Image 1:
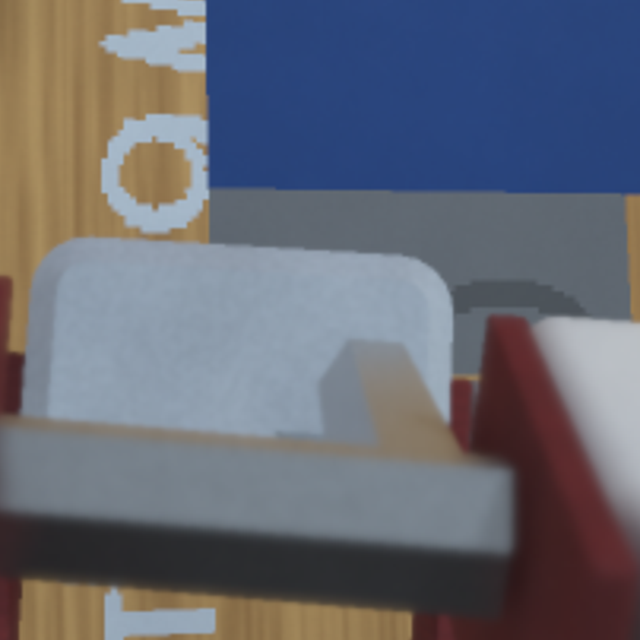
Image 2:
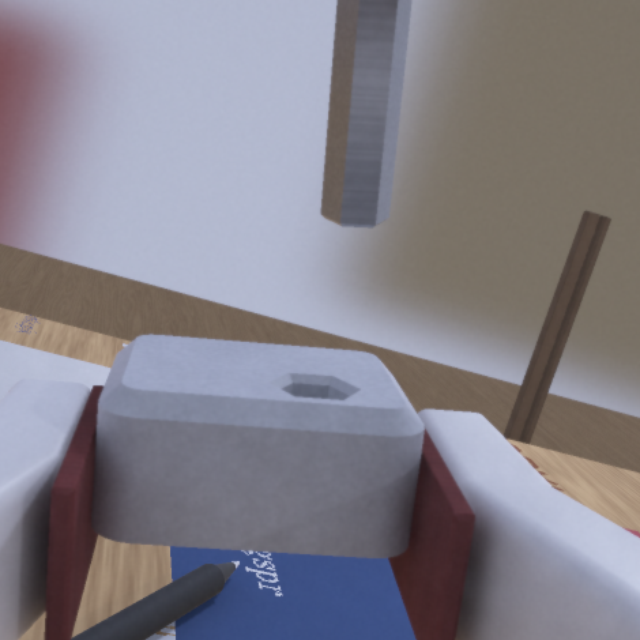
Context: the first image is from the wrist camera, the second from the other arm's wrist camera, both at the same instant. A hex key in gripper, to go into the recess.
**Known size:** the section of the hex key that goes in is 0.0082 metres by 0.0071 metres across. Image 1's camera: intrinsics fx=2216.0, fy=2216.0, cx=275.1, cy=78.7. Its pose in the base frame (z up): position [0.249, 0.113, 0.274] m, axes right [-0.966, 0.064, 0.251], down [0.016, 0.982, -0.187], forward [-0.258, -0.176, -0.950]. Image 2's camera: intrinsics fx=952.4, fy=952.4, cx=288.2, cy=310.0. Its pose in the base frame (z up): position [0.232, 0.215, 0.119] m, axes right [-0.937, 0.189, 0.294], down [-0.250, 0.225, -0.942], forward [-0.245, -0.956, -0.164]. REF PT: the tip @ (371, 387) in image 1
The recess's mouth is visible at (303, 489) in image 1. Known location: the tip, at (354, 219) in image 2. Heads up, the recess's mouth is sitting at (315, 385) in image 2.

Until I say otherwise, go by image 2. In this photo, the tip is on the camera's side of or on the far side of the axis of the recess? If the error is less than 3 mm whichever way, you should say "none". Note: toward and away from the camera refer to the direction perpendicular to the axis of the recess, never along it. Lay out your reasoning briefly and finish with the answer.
Tip at (354, 219), recess at (315, 385)
Gap along the axis ≈ 18.5 mm
Pushed straight in, it lands at (337, 369)
Its miss has a component of 19.1 px away from the camera
Scale that way ≈ 2.31 px/mm
Offset = 19.1 / 2.31 = 8.3 mm
Answer: Far side
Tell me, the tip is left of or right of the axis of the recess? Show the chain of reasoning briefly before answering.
Tip at (354, 219), recess at (315, 385)
Gap along the axis ≈ 18.5 mm
Pushed straight in, it lands at (337, 369)
Its miss has a component of 20.0 px right
Scale that way ≈ 8.45 px/mm
Offset = 20.0 / 8.45 = 2.4 mm
Answer: Right
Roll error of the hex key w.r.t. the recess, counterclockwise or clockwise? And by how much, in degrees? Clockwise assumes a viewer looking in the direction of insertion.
Clockwise, 1°
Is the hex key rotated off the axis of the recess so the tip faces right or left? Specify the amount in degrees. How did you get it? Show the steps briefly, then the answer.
Tip at (354, 219)
20 mm back along its center line: (370, 46)
If it were straight, that would be at (374, 46)
The difference has a component of 4.6 px left
At about 8.9 px/mm, that's 4.6 / 8.9 = 0.5 mm
Its back end leans asin(0.5 / 20) = 1° that way, so its tip points right
Answer: Right, 1°
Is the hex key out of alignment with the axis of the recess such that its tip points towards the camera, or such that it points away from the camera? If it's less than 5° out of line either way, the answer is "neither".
Away
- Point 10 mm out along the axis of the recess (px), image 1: (311, 490)
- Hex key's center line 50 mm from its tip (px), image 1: (407, 496)
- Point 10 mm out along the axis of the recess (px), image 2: (324, 300)
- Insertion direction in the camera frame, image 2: [-0.10, 0.97, 0.21]
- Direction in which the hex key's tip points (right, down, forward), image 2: [-0.06, 0.93, 0.37]
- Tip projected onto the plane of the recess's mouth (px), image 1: (350, 396)
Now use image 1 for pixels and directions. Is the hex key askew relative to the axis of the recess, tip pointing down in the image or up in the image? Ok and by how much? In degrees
Up, 9°
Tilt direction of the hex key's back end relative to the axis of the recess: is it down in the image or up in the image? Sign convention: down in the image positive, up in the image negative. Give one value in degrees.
9
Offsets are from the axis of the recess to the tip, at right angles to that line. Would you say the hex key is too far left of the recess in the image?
No
